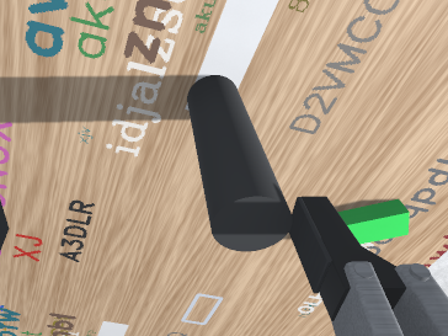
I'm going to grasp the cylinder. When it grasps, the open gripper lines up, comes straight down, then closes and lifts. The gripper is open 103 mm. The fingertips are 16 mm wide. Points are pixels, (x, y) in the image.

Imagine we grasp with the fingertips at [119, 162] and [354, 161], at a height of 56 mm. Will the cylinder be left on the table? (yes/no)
no
